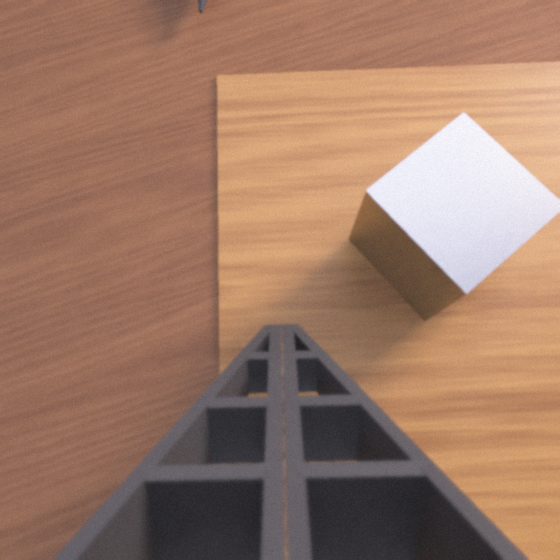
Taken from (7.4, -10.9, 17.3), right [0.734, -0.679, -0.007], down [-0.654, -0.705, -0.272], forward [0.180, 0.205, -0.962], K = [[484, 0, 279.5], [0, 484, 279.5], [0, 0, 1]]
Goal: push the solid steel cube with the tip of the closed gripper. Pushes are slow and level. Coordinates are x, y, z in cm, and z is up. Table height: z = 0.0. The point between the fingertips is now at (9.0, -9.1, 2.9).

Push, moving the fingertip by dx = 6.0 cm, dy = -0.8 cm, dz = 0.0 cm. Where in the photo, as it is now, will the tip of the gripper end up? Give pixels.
(436, 225)

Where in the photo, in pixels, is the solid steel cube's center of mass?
(443, 224)

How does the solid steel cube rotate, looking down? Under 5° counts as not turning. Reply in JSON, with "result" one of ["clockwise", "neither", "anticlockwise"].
{"result": "neither"}
